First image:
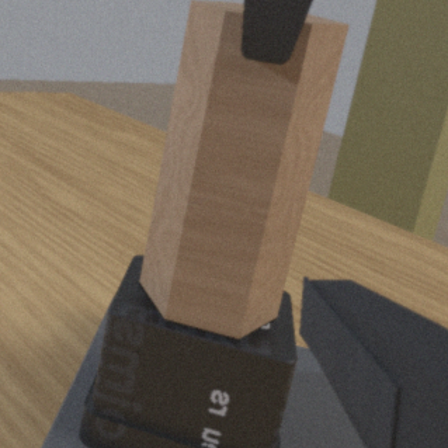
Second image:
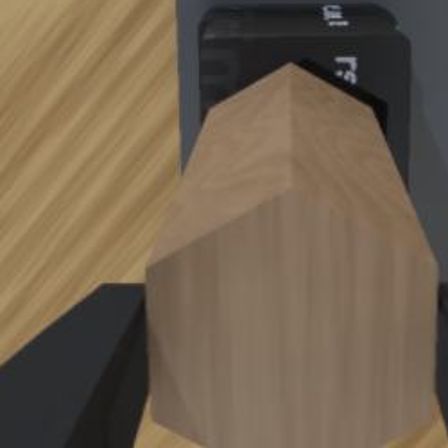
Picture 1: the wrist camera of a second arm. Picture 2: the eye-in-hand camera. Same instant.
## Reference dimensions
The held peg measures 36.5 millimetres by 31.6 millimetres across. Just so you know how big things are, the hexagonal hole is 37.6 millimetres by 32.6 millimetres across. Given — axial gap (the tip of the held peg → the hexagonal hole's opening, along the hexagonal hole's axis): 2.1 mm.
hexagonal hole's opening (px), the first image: (205,300)
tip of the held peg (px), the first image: (206,298)
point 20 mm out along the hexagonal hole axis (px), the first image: (220,232)
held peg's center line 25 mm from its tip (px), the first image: (225,212)
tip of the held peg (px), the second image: (290,153)
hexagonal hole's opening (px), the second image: (306,149)
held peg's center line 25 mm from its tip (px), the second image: (291,194)
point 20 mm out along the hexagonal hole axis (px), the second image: (312,180)
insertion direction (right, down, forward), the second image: [-0.04, -0.20, 0.98]
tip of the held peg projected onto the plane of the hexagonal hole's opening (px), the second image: (290,150)
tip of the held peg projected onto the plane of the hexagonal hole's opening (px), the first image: (205,305)
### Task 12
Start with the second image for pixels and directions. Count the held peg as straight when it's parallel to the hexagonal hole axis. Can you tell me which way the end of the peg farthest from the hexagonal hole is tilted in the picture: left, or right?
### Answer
Left
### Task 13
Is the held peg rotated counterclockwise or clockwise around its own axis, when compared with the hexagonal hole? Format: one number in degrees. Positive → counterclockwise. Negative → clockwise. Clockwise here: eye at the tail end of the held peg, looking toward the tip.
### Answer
0
